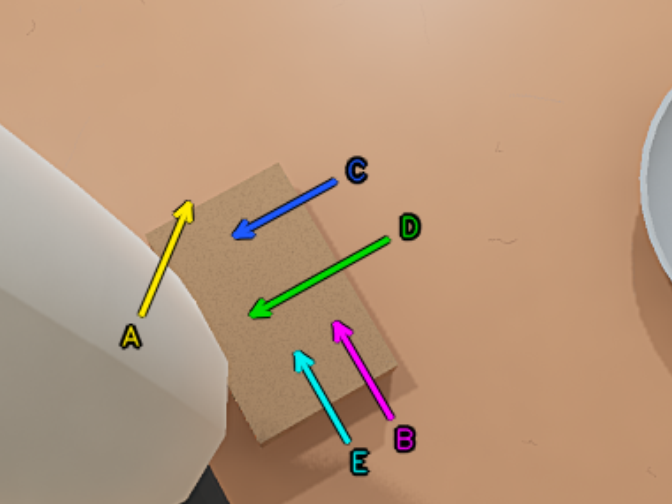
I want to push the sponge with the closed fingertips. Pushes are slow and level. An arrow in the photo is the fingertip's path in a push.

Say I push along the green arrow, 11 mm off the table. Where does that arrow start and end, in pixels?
From (387, 239) to (253, 314)

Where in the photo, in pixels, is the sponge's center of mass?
(269, 304)

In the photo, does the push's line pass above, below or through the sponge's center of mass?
Through it

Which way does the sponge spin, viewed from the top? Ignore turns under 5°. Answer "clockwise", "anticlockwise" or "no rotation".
no rotation
